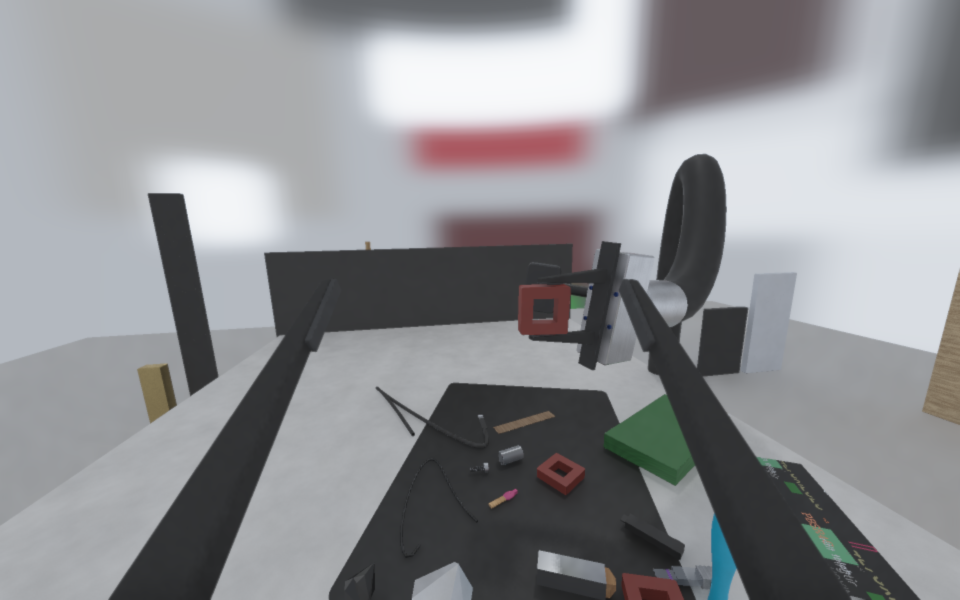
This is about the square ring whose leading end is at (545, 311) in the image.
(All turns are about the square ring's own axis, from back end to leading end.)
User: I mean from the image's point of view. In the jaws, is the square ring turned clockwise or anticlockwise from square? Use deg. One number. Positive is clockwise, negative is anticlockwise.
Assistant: -7

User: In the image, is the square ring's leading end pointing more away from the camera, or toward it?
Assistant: toward

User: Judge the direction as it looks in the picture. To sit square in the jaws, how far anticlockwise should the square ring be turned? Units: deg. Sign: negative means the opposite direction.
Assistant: -7

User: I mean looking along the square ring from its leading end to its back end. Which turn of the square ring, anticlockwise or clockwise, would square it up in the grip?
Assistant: clockwise
